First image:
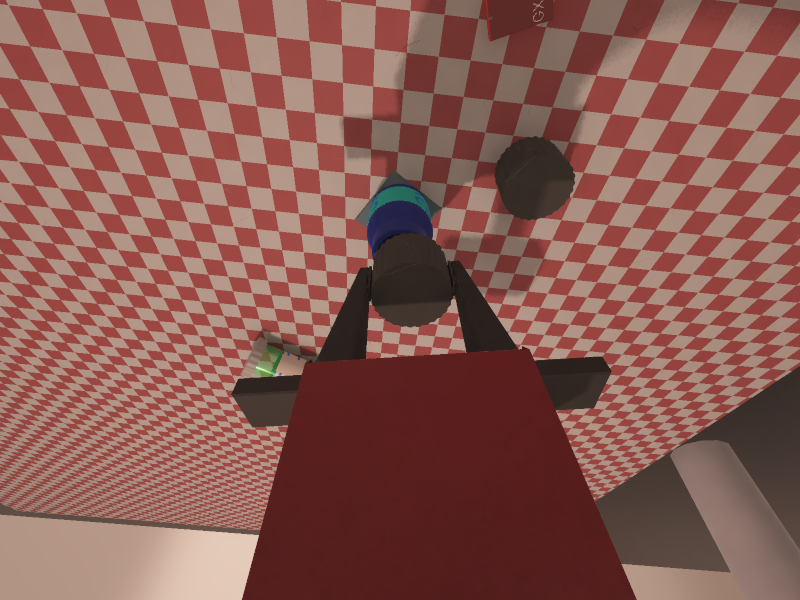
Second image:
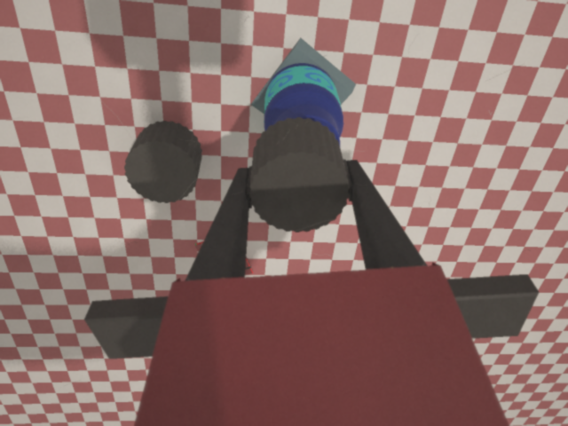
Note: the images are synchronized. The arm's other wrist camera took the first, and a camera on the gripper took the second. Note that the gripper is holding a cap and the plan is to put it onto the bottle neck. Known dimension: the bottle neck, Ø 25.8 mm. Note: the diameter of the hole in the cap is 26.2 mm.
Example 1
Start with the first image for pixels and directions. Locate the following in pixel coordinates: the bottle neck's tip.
(400, 254)

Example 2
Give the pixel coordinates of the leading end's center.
(409, 265)

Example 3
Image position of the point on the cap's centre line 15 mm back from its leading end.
(411, 285)

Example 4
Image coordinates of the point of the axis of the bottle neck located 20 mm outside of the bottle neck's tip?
(401, 280)

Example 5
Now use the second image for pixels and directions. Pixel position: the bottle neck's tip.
(306, 147)

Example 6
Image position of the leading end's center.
(296, 157)

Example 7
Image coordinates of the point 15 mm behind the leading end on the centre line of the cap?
(298, 181)

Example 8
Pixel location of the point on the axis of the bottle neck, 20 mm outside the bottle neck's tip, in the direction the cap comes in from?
(309, 177)

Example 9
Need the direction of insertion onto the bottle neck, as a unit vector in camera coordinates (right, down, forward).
[-0.01, -0.62, 0.78]

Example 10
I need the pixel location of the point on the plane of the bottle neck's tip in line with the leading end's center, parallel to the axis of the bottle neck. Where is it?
(296, 146)

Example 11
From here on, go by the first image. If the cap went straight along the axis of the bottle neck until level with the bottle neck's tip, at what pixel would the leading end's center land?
(409, 255)

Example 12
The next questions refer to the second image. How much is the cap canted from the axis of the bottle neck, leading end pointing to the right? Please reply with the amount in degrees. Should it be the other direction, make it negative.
0

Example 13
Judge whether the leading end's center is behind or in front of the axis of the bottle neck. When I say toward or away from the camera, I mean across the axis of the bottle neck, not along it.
In front

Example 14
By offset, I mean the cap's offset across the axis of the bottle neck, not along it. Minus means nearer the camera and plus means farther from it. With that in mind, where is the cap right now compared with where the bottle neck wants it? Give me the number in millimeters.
-1.0 mm
